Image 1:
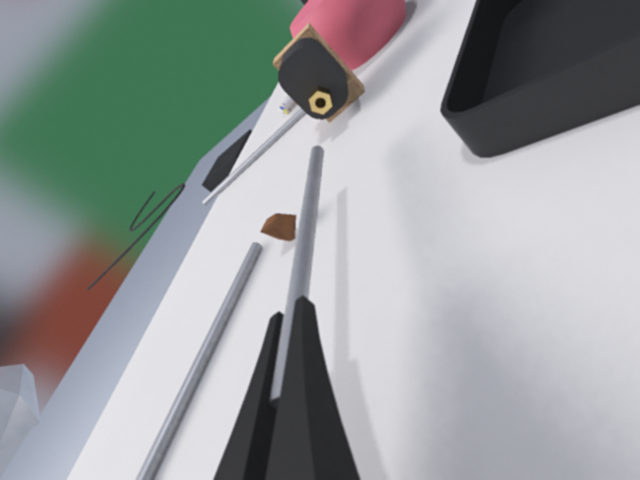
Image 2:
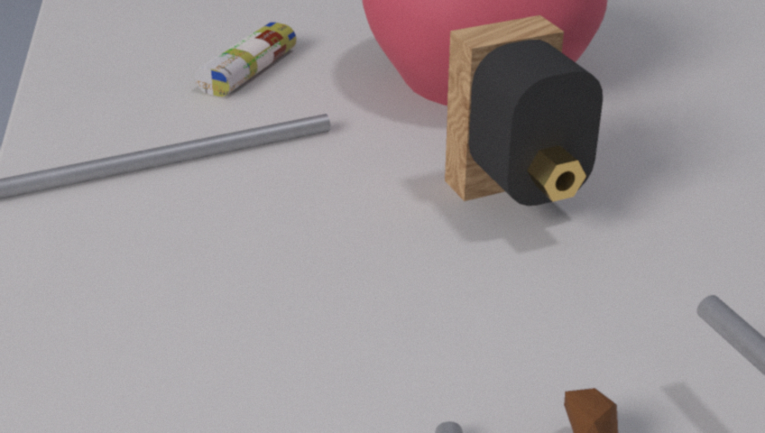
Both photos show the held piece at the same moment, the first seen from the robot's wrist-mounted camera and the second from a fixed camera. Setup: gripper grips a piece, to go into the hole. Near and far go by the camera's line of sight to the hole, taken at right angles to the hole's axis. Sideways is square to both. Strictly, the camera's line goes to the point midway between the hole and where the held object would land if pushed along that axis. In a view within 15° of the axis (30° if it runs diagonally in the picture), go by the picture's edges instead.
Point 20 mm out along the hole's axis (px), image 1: [319, 116]
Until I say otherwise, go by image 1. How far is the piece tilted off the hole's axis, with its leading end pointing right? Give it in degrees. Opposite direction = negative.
+2
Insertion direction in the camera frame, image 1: [0.02, -0.60, 0.80]
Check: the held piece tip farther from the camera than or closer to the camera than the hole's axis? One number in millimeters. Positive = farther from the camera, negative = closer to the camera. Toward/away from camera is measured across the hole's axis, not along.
-0.4
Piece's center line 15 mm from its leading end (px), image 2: [749, 342]
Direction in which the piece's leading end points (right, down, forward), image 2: [-0.38, -0.48, 0.79]
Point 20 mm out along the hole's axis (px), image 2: [604, 216]
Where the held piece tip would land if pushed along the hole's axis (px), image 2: [565, 179]
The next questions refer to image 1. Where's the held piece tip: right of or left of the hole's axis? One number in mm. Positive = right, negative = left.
-0.4
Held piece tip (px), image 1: [317, 151]
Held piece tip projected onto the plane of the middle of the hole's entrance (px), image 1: [319, 102]
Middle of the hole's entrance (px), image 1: [320, 103]
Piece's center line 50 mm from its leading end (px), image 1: [309, 211]
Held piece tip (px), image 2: [708, 306]
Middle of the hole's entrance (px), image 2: [565, 181]
